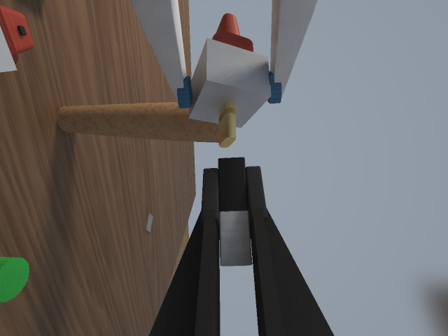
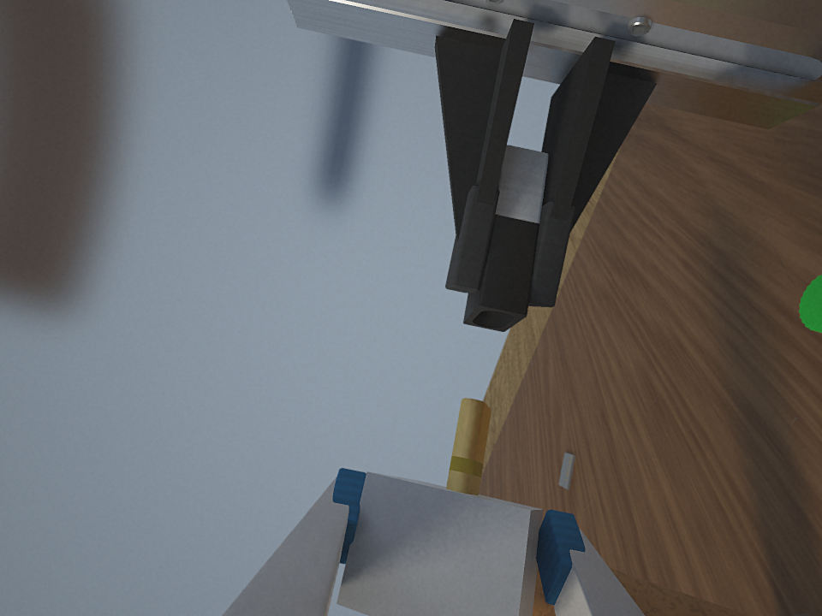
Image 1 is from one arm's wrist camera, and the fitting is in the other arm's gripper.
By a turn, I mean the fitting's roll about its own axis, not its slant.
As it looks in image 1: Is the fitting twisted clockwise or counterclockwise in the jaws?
clockwise
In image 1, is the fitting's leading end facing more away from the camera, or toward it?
toward
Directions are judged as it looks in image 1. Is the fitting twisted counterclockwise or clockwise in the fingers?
clockwise
